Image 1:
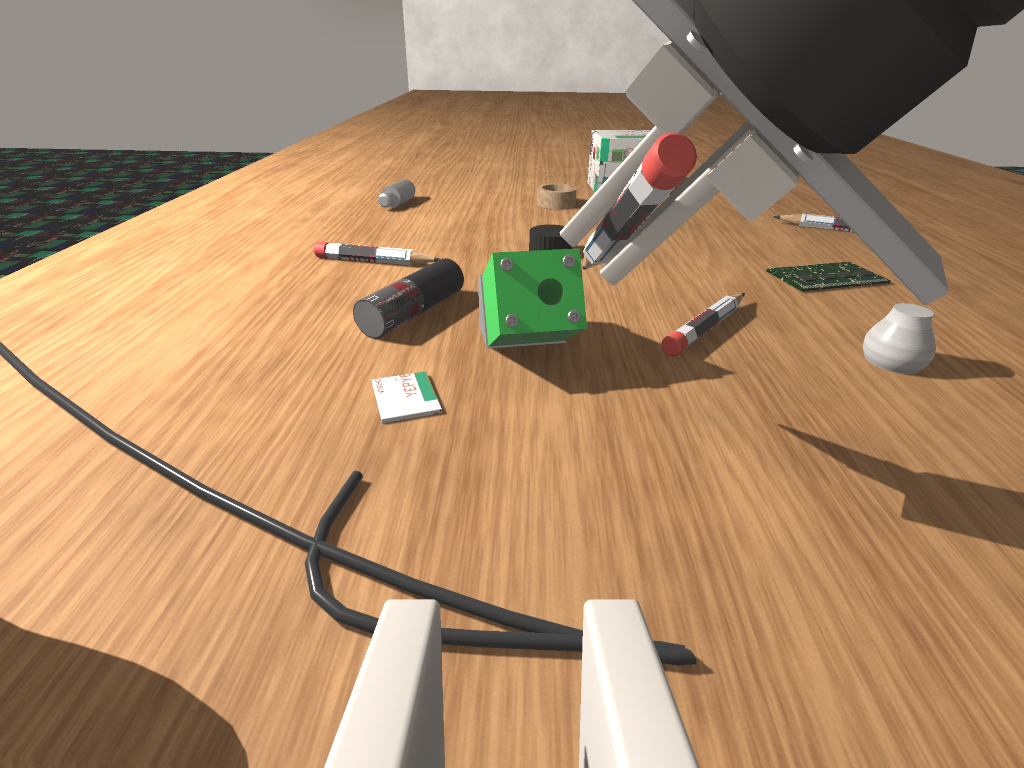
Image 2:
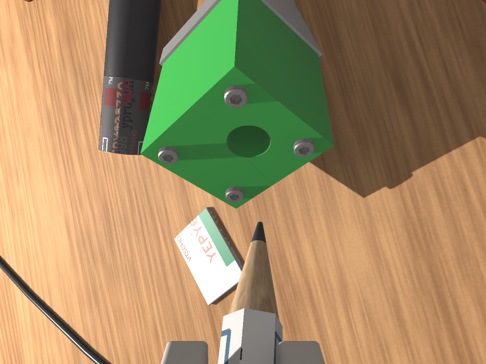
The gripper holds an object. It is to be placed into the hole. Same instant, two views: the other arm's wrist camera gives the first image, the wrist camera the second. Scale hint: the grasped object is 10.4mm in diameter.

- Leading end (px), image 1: (583, 268)
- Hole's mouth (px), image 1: (550, 291)
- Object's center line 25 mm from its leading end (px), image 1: (601, 246)
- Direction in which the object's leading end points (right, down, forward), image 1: [-0.11, 0.09, 0.99]
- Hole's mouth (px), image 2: (248, 142)
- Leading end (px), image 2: (260, 223)
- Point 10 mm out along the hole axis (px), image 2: (248, 170)
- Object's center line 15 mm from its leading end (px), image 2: (255, 291)
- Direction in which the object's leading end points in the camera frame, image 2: [0.08, -0.75, 0.65]
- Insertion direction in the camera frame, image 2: [0.02, -0.76, 0.65]
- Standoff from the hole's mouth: 29.9 mm
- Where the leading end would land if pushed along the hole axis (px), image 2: (259, 124)
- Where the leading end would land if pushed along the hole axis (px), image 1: (564, 285)
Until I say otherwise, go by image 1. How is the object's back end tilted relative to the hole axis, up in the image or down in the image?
Up
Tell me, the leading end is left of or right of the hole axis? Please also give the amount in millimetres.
6.0 mm right
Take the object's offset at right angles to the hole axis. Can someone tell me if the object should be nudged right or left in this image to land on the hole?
It should be nudged left.
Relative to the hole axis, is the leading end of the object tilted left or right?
Right
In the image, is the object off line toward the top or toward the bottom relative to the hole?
Toward the top
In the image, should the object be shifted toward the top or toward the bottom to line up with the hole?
Toward the bottom
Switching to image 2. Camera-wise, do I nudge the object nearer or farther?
farther
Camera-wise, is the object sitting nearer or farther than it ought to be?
nearer
